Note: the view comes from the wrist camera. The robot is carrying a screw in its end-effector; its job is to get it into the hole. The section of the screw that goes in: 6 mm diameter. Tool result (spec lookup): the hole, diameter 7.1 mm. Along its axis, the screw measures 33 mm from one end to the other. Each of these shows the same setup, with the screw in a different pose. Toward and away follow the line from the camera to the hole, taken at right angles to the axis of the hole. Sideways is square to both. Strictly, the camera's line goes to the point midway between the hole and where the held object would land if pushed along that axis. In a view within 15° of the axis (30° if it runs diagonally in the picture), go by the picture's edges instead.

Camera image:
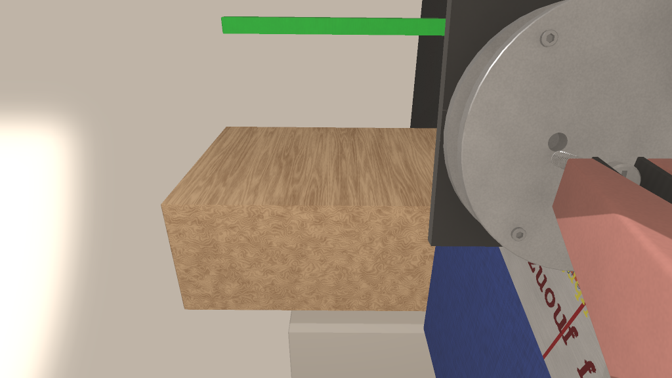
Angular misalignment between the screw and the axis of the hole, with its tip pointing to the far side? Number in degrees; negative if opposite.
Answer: 0
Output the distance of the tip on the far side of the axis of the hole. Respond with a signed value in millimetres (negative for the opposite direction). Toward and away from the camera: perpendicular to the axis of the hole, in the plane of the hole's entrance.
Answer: +2
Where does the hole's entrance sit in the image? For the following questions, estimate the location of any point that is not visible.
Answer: (557, 142)
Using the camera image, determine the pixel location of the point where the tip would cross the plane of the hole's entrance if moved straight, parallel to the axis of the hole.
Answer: (555, 157)

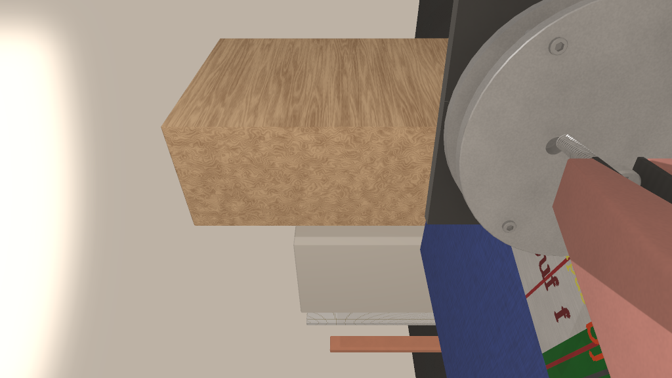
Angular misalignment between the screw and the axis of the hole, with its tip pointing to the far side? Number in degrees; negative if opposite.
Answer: 0
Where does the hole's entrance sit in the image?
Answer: (555, 146)
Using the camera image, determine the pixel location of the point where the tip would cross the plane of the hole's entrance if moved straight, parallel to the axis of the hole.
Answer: (558, 136)

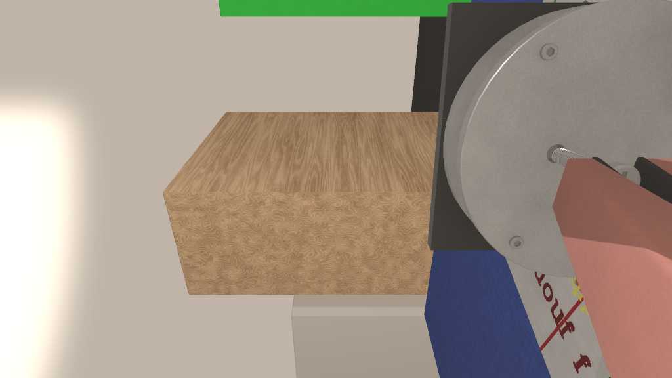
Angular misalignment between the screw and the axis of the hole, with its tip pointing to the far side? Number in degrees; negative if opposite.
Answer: 0
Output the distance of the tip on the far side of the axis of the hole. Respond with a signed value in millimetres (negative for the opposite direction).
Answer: 0
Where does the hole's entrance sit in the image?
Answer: (556, 153)
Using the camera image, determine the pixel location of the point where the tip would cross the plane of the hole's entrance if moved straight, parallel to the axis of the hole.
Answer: (556, 153)

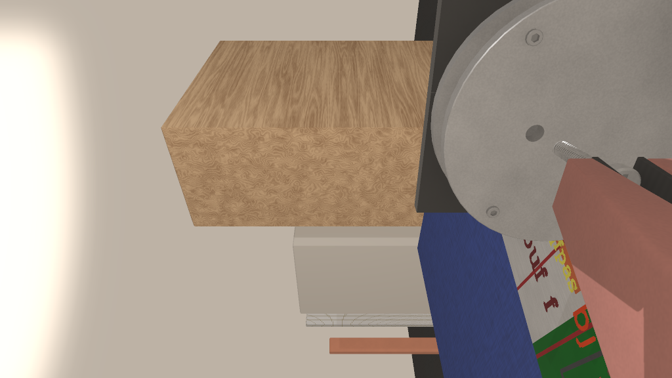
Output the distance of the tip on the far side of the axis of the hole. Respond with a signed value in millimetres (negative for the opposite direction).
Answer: +3
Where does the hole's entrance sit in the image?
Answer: (534, 133)
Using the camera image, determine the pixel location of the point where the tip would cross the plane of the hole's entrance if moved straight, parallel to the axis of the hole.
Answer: (543, 133)

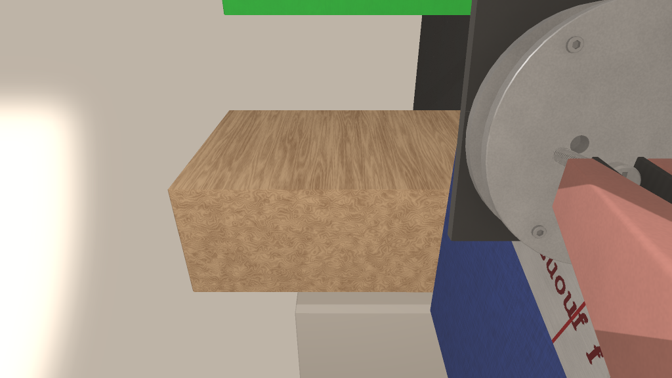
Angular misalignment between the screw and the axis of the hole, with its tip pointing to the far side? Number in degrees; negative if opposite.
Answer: 0
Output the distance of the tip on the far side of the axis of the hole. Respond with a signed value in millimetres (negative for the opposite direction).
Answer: -9
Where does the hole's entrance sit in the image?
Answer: (579, 144)
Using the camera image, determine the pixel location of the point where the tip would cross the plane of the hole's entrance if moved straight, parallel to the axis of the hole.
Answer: (550, 149)

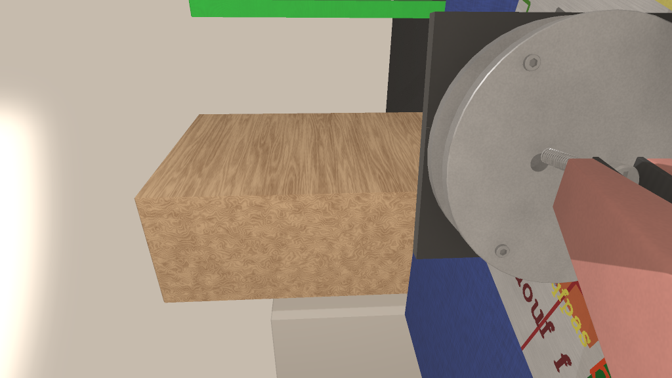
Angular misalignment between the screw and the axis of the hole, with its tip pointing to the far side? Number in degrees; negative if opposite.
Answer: -4
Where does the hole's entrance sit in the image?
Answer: (539, 162)
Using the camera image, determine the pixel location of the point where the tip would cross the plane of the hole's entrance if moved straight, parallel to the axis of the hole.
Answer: (543, 153)

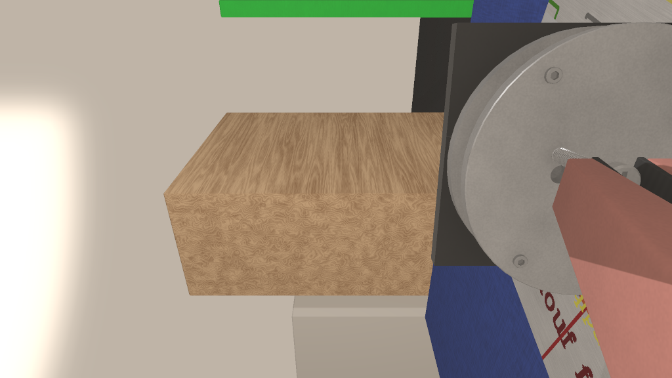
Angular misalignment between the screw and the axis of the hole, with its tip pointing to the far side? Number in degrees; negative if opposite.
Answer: 0
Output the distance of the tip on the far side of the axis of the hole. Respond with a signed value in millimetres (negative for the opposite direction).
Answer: -5
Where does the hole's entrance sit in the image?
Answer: (560, 174)
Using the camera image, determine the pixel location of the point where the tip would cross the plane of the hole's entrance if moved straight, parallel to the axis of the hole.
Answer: (558, 154)

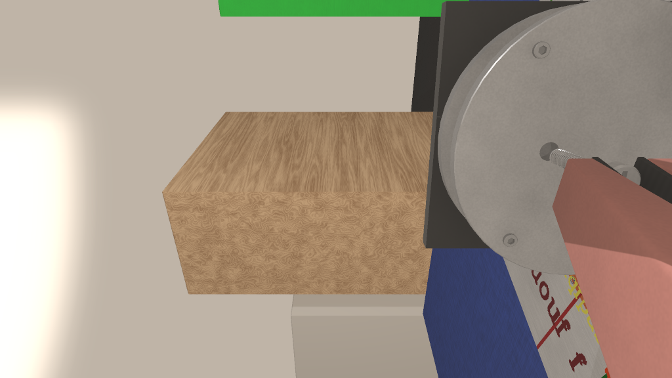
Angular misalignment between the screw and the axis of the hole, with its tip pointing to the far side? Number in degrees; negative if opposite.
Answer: -1
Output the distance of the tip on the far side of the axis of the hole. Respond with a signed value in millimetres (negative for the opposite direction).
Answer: +2
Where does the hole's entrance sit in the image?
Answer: (549, 151)
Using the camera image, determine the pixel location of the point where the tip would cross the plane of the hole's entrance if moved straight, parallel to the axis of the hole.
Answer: (552, 153)
